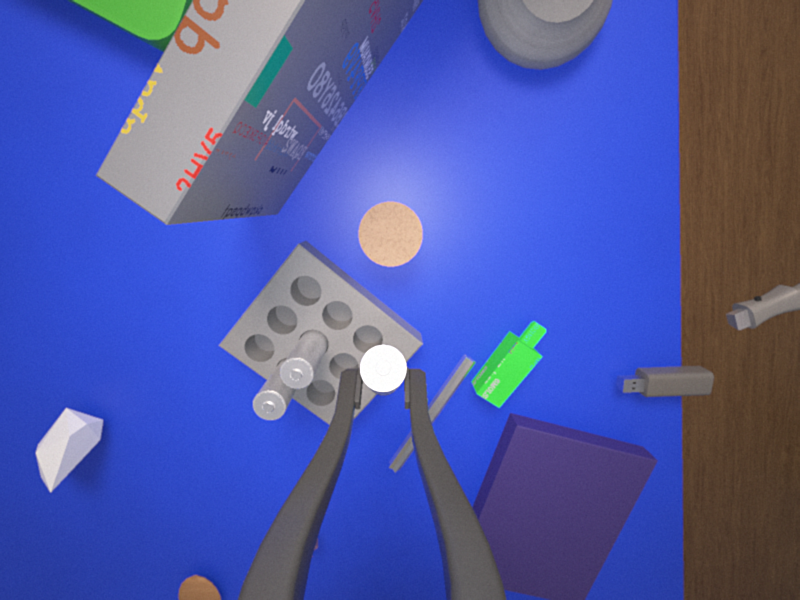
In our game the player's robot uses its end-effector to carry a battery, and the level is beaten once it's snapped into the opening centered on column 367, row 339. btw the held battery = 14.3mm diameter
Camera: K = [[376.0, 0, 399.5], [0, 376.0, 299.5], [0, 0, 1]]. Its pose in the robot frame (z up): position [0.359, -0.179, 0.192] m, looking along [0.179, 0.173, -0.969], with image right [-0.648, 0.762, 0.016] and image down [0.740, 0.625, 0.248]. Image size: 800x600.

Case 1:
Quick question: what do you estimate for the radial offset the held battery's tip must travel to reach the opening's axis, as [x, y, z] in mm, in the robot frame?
[0.9, -11.0, 0.0]
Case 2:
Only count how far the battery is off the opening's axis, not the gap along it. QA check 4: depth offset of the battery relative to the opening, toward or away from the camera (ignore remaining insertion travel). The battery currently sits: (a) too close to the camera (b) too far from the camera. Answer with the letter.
b
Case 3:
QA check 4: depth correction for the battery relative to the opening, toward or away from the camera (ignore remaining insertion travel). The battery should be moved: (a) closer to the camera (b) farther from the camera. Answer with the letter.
a
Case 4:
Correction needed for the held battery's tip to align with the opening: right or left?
left
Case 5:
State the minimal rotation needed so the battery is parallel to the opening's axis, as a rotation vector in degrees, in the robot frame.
[-18, 24, 0]
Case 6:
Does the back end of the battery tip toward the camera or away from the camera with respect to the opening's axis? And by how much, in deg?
30 degrees toward
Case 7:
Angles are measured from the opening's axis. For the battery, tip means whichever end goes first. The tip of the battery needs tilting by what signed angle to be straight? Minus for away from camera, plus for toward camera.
+30°
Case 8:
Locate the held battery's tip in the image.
(383, 378)
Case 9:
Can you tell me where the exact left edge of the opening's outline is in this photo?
(352, 337)
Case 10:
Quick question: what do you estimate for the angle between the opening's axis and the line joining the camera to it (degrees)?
21
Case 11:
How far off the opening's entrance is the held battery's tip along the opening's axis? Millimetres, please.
32 mm
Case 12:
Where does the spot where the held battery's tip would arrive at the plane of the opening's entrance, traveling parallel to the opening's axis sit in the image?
(385, 350)
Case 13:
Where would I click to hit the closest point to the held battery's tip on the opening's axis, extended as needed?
(362, 365)
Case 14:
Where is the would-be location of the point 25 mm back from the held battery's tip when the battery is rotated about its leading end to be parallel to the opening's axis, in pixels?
(382, 409)
